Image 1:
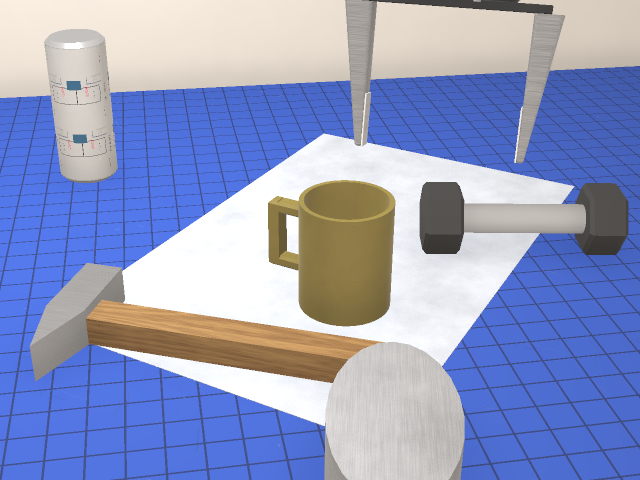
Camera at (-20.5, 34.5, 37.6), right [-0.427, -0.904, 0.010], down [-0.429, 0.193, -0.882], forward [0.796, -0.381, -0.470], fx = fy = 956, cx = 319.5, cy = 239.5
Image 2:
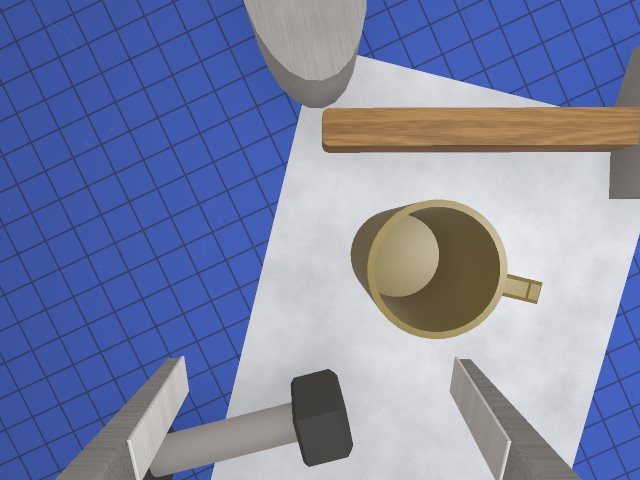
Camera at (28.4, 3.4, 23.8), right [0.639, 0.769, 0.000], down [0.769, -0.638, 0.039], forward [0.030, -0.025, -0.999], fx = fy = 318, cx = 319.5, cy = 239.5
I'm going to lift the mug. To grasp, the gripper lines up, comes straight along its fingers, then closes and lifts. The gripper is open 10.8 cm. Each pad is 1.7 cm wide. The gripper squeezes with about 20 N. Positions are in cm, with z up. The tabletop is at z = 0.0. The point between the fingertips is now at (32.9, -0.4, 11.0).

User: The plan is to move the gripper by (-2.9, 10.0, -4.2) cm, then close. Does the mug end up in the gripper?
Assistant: No.
